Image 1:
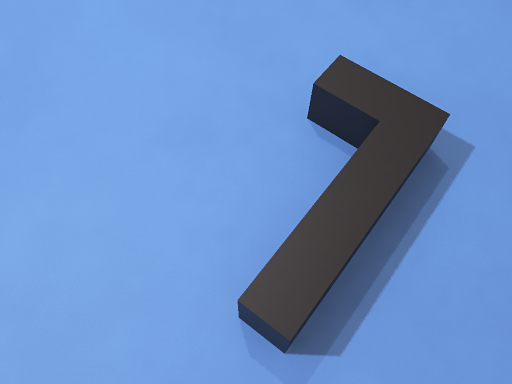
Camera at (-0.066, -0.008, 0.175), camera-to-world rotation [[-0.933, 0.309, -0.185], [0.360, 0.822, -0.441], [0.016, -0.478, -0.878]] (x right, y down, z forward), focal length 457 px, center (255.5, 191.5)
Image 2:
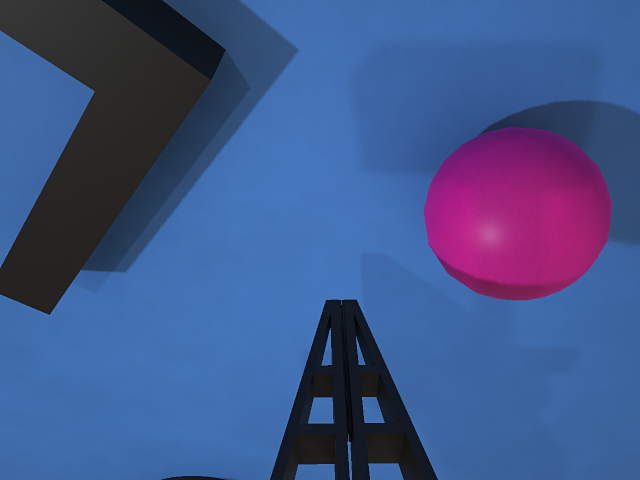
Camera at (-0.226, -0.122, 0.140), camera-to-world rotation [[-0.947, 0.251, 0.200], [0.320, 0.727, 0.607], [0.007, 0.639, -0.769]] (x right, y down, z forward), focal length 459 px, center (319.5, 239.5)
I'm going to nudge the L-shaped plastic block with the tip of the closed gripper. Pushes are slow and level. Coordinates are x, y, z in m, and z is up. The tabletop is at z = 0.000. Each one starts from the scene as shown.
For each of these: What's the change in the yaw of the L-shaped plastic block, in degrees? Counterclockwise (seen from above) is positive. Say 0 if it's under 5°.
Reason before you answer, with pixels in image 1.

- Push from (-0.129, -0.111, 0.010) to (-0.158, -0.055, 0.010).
Center of mass: (350, 184)
Path: (299, 135) to (422, 222)
Looking along the push, its line passes 0.006 m left of the center of mass.
Pushing on the left turns it clockwise.
Answer: -34

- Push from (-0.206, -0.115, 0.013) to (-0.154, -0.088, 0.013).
Center of mass: (350, 184)
Path: (446, 78) to (375, 156)
The line of the push goes through the center of mass.
That leaves almost no lever to turn it.
Answer: 0

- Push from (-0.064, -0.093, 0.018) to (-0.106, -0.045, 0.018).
Center of mass: (350, 184)
Path: (166, 206) to (317, 284)
Looking along the push, its line passes 0.047 m right of the center of mass.
Pushing on the right turns it counterclockwise.
Answer: 17

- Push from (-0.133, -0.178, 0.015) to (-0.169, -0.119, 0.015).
Center of mass: (350, 184)
Path: (254, 24) to (374, 91)
Looking along the push, its line passes 0.047 m left of the center of mass.
Pushing on the left turns it clockwise.
Answer: -15

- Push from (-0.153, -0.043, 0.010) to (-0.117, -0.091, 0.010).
Center of mass: (350, 184)
Path: (426, 252) to (293, 180)
Looking along the push, its line passes 0.010 m left of the center of mass.
Pushing on the left turns it clockwise.
Answer: -38

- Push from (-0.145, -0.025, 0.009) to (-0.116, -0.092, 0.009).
Center of mass: (350, 184)
Path: (434, 303) to (289, 181)
Looking along the push, its line passes 0.015 m left of the center of mass.
Pushing on the left turns it clockwise.
Answer: -39
